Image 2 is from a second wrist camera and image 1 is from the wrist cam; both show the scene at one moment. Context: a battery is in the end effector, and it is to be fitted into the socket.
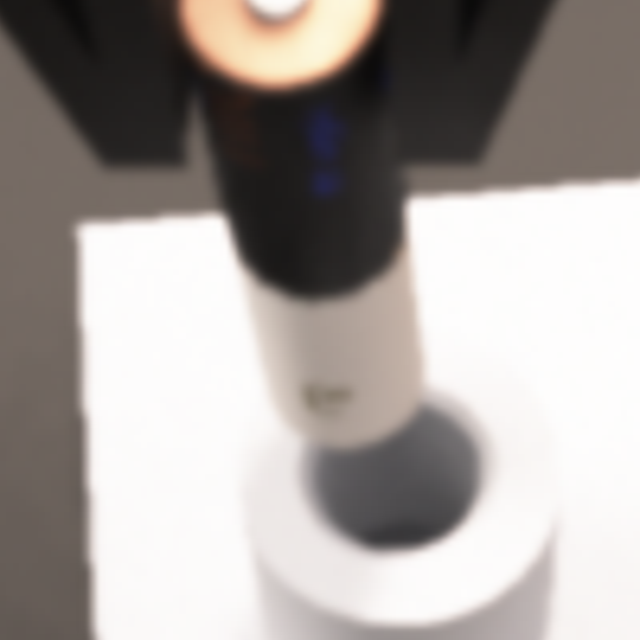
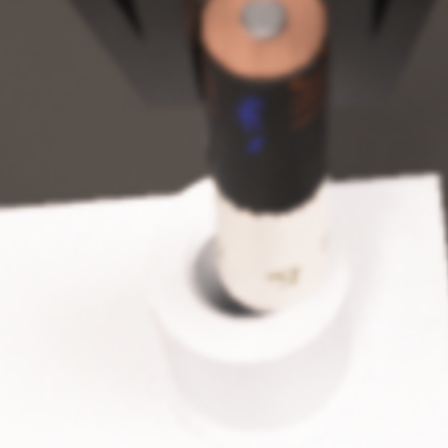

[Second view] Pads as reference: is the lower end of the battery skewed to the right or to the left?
Left

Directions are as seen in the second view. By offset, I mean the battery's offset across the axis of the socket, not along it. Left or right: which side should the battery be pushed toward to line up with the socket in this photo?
left

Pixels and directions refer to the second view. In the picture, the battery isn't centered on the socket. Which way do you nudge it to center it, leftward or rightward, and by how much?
Leftward, 2.6 mm

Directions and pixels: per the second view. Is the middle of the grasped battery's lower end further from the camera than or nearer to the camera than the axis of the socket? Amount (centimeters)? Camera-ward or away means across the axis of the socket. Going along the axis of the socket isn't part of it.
Nearer, 0.36 cm

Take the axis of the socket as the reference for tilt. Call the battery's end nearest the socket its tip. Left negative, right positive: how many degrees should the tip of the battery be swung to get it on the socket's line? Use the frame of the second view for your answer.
2°

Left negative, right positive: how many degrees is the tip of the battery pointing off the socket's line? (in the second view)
-2°

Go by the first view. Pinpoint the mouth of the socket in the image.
(398, 469)

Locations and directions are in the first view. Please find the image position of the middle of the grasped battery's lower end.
(344, 372)

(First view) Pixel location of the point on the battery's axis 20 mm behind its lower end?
(318, 222)

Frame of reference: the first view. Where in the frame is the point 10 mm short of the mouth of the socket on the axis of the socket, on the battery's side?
(394, 403)

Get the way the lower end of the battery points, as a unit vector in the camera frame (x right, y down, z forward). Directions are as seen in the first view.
[0.01, 0.47, 0.88]

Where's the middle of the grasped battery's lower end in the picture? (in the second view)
(272, 262)

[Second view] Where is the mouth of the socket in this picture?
(246, 264)

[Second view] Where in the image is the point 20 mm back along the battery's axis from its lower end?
(268, 166)

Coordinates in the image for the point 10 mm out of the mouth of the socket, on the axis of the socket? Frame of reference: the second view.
(239, 223)

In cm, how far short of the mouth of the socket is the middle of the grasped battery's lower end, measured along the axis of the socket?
0.78 cm

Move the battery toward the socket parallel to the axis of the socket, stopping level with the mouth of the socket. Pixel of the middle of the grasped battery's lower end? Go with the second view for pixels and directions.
(276, 293)

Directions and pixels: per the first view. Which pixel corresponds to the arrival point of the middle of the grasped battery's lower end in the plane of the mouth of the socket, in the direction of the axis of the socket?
(349, 424)
